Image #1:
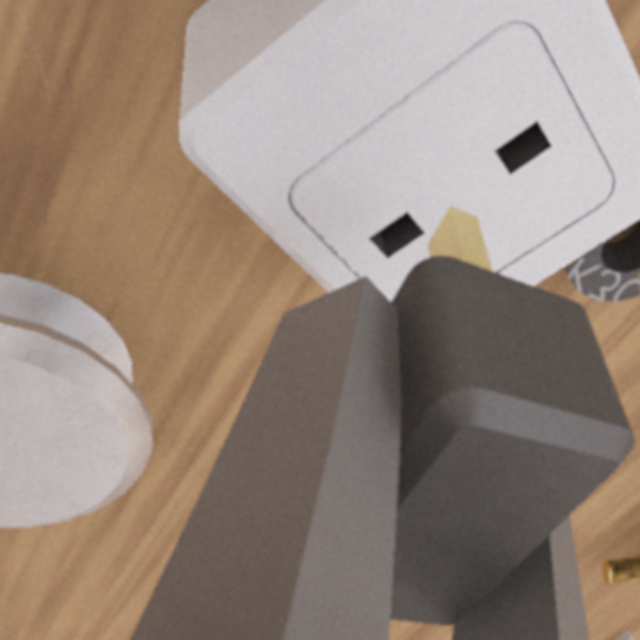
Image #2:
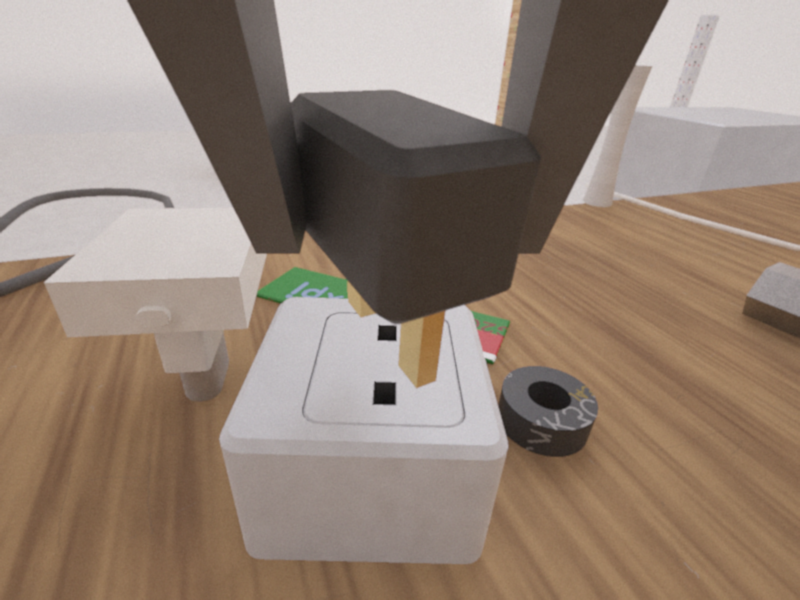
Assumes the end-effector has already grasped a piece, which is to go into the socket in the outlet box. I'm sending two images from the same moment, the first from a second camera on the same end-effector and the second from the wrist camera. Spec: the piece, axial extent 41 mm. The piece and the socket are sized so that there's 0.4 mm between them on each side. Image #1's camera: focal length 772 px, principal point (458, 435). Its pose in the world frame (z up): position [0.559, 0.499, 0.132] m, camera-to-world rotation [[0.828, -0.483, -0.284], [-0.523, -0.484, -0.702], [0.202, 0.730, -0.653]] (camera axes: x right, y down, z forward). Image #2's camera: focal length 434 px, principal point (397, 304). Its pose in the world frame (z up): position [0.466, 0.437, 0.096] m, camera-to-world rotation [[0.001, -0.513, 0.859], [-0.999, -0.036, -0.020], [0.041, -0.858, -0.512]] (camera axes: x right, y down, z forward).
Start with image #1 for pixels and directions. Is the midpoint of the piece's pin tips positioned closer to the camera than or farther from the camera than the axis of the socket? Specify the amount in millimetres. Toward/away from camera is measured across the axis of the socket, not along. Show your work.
Image #1: leading end at (413, 290), socket at (458, 193)
Image #2: leading end at (387, 339), socket at (386, 360)
Let g be the gap along the axis, d the offset away from image #1's camera, and s the offset to the right in image #1
s ≈ -10.2 mm
In image #1 it looks 9.5 mm out along the axis: 0.54 g + 0.84 d + 0.07 s = 9.5
In image #2 it looks 4.0 mm out along the axis: 0.79 g - 0.19 d + 0.59 s = 4.0
Solving: g = 13.5 mm, d = 3.5 mm
Answer: Farther, 3.5 mm
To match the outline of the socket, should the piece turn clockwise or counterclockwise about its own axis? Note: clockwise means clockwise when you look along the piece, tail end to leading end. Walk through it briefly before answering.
Across its leading end, its midline runs from (400, 286) to (426, 295)
Matched to the socket, that would run from (405, 281) to (421, 299)
So it's rolled about 29° counterclockwise
Answer: Clockwise
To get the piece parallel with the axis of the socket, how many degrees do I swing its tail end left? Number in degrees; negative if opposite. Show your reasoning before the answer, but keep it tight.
Leading end at (413, 290)
30 mm back along its center line: (443, 462)
If it were straight, that would be at (457, 453)
The difference has a component of 16.1 px left
At about 8.89 px/mm, that's 16.1 / 8.89 = 1.8 mm
Its tail end leans asin(1.8 / 30) = 3° that way, so its leading end points right
Answer: -3
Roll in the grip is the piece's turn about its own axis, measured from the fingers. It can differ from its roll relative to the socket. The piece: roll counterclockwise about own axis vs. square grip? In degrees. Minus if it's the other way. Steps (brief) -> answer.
Across its leading end, its midline runs from (400, 286) to (426, 295)
Square in the fingers, that would run from (405, 281) to (421, 299)
So it's rolled about 29° counterclockwise
Answer: 29
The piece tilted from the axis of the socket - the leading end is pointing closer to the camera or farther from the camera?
Closer
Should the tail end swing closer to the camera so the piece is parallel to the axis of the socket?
Yes
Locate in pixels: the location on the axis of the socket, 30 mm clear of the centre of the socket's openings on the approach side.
(509, 325)
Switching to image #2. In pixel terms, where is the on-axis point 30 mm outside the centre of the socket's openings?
(390, 237)
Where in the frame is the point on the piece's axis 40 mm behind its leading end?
(396, 116)
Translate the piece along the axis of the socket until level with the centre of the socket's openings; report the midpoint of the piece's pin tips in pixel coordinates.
(385, 392)
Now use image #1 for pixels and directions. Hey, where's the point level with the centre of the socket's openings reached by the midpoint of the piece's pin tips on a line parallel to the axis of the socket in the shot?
(398, 235)
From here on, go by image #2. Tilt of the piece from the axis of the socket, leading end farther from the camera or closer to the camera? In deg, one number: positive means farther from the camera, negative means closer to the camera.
4
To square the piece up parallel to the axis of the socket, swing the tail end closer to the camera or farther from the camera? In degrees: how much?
Farther, 4 degrees
